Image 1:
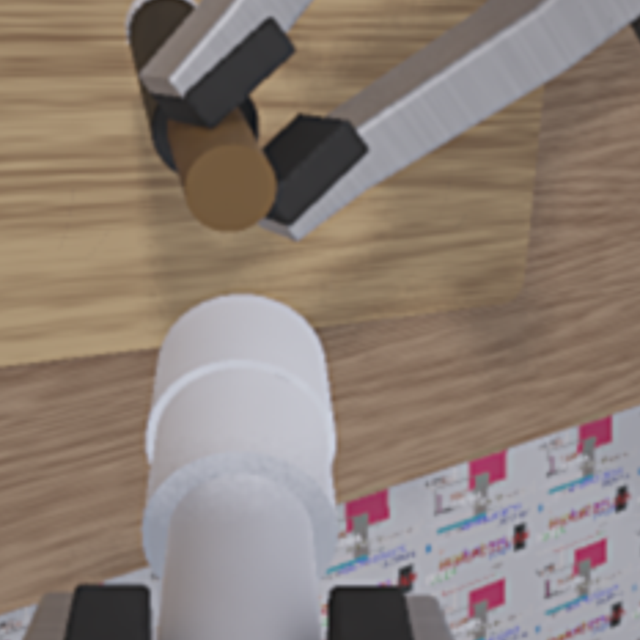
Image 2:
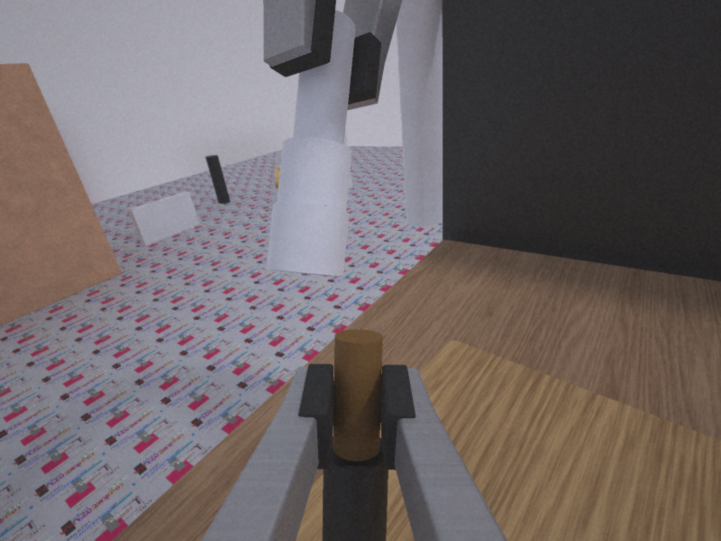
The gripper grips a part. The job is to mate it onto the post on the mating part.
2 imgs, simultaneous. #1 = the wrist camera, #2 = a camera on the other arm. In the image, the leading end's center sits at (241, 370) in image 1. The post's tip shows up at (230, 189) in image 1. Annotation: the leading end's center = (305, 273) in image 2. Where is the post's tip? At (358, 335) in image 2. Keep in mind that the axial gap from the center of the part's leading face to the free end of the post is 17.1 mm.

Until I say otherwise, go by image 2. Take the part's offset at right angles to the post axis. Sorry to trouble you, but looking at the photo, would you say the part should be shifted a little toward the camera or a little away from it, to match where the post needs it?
toward
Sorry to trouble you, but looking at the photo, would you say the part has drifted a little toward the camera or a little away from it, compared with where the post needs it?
away
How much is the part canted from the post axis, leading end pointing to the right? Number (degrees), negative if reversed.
-5
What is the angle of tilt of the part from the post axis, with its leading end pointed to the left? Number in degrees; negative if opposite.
+5
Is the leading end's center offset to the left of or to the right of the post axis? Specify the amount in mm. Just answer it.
left, 17.4 mm
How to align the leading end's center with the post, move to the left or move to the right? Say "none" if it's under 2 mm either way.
right
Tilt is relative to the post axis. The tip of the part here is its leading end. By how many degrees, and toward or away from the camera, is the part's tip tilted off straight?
6 degrees, toward the camera.
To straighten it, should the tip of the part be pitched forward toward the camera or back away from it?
The tip should be pitched back away from the camera.
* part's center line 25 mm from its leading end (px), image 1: (240, 458)
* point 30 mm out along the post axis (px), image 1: (258, 258)
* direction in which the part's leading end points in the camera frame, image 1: [0.00, -0.39, 0.92]
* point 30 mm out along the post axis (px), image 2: (360, 237)
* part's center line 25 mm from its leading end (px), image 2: (312, 199)
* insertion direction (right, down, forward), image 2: [-0.02, 0.99, 0.11]
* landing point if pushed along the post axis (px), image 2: (305, 322)
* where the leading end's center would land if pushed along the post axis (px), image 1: (227, 323)
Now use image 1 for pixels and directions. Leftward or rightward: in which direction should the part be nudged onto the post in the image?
Rightward
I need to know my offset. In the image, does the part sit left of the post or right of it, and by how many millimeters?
Left of it, 7.6 mm
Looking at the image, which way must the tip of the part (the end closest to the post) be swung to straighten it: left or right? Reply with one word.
left
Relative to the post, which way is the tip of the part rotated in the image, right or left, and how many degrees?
Right, 8 degrees
